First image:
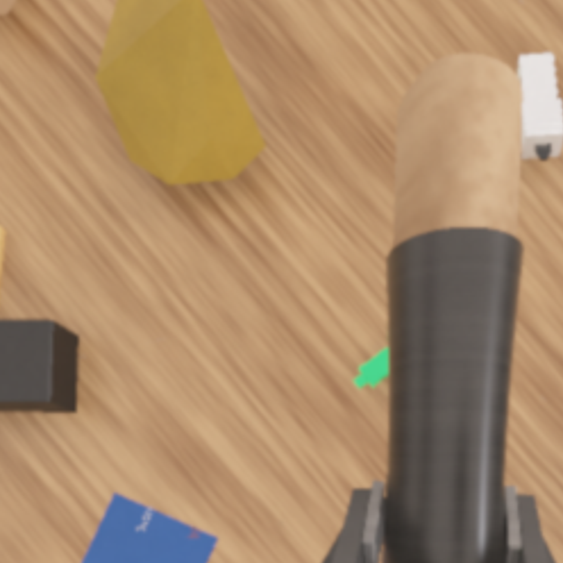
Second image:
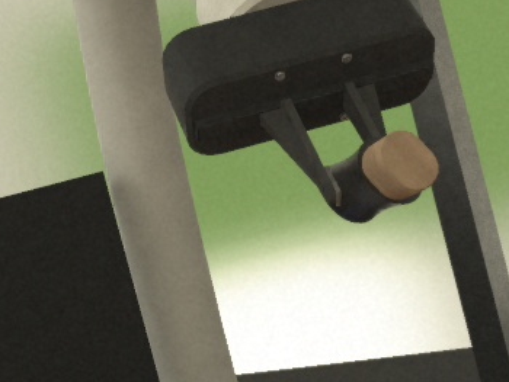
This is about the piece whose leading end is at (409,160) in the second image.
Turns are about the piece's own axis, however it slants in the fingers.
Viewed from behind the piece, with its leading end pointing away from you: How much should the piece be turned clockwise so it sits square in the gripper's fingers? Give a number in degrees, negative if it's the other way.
-27
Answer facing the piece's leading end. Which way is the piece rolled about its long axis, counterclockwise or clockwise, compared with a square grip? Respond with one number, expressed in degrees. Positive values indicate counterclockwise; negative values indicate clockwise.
27
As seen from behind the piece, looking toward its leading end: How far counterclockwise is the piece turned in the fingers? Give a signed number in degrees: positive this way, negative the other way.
-27
